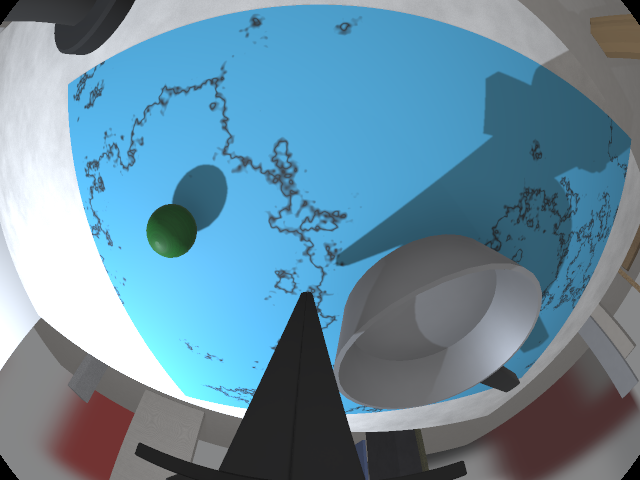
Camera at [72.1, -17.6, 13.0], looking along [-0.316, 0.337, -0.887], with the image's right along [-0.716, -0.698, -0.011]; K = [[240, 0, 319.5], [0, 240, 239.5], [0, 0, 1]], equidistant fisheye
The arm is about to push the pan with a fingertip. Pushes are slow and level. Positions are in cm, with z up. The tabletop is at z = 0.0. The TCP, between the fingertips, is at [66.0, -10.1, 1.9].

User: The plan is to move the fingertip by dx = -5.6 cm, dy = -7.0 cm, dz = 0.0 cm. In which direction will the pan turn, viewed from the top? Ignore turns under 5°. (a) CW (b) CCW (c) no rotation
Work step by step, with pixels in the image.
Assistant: The push goes from [307, 295] to [446, 278].
In the image, it goes mostly right.
The center of mass is at [438, 329].
The push's line passes above the center of mass.
Pushing right, above the center of mass, turns it clockwise.
Answer: a
